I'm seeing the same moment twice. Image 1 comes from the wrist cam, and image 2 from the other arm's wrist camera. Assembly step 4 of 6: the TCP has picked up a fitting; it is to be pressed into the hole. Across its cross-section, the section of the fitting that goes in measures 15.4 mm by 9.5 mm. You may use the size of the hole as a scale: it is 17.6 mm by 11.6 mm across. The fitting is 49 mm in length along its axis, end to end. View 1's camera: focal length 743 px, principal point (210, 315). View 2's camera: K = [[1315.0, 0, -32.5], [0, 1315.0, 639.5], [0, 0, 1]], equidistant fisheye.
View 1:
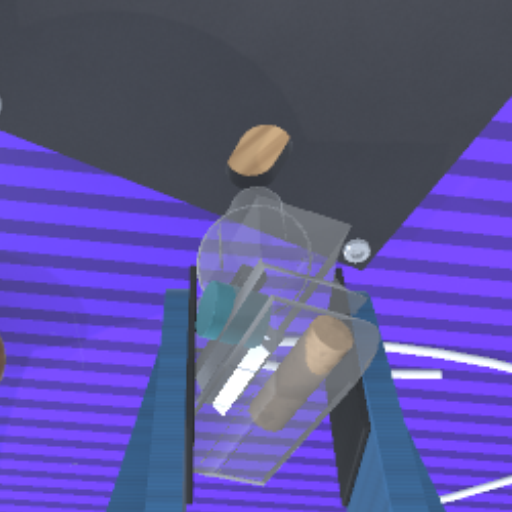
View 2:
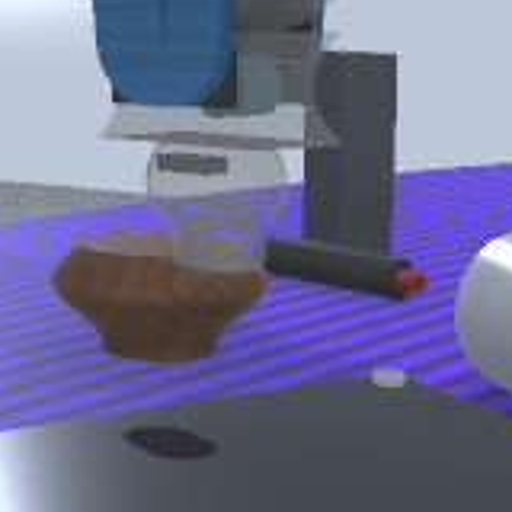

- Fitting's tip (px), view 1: (249, 217)
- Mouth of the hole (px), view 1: (258, 158)
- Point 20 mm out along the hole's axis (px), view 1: (262, 215)
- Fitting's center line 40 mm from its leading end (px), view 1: (265, 388)
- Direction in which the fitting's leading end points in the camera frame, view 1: [-0.02, -0.74, 0.67]
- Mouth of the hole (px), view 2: (170, 442)
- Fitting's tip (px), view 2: (218, 263)
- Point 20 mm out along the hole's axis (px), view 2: (172, 315)
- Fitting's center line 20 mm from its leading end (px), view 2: (214, 130)
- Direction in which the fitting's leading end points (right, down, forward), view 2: [0.07, 0.90, 0.44]
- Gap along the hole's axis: 28.1 mm
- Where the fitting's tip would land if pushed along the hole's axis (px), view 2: (213, 444)
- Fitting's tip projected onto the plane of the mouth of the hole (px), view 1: (244, 135)

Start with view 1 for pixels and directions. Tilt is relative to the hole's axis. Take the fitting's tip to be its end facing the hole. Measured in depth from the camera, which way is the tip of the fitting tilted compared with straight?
Toward the camera

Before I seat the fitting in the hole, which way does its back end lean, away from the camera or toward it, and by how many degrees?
Away from the camera, by 2.0 degrees.

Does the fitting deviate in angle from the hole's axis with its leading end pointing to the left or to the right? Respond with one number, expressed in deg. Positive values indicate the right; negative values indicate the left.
-1.2

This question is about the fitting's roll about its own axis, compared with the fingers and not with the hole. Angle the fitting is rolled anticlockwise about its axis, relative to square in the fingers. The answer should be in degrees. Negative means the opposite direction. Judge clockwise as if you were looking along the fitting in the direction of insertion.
-21.4

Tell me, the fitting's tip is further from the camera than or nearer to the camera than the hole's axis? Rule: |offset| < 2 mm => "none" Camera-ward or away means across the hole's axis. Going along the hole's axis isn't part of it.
Nearer

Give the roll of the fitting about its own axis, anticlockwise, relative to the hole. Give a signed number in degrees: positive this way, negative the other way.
3.6

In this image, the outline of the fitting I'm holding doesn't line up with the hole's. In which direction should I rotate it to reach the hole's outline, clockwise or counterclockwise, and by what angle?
Clockwise, 3.6°.
